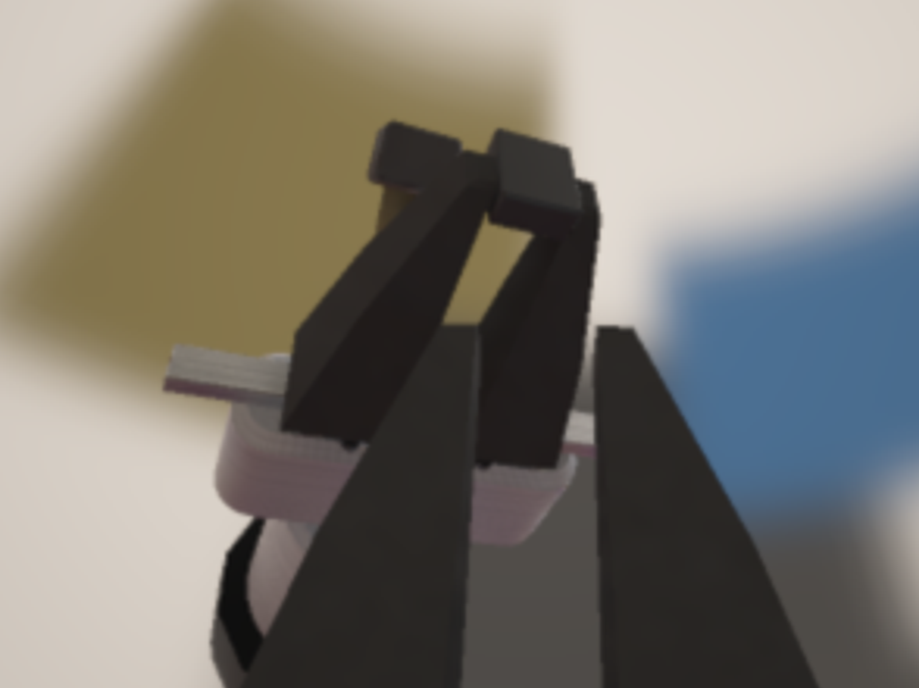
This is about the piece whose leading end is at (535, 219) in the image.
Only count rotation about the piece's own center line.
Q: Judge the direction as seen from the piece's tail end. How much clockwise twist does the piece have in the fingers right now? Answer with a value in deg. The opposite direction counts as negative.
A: 0

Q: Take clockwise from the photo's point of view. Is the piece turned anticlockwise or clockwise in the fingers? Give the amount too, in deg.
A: 0°
